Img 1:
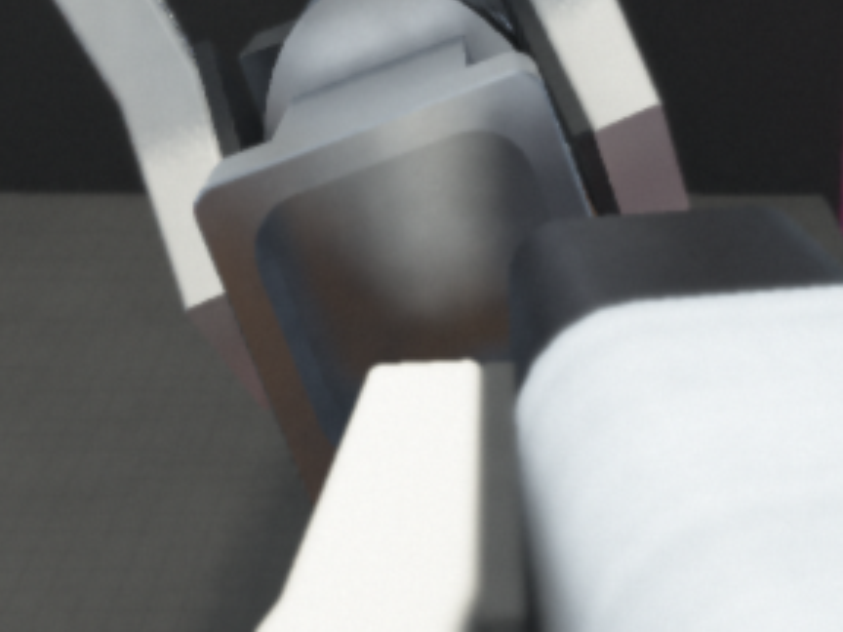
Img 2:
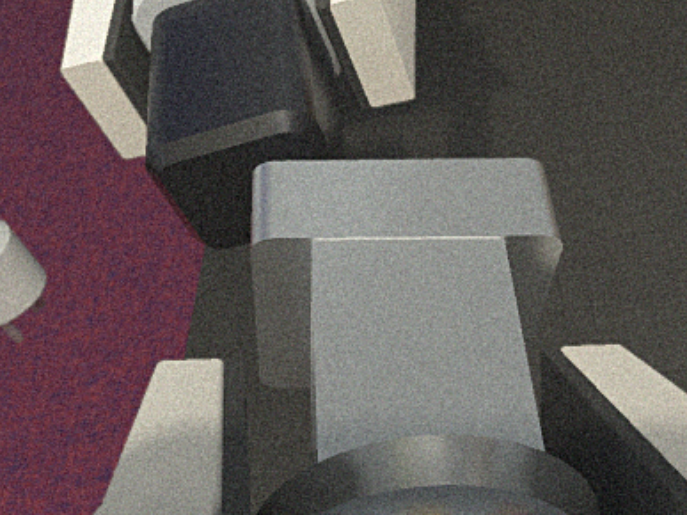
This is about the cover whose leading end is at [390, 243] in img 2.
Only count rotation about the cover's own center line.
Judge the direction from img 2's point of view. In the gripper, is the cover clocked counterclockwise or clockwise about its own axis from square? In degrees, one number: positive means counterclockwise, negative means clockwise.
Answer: +2

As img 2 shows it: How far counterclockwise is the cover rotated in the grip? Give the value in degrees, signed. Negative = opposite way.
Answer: +2

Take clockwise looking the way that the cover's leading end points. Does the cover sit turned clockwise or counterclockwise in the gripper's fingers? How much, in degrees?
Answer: 2 degrees counterclockwise

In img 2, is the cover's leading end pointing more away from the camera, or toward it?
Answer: away
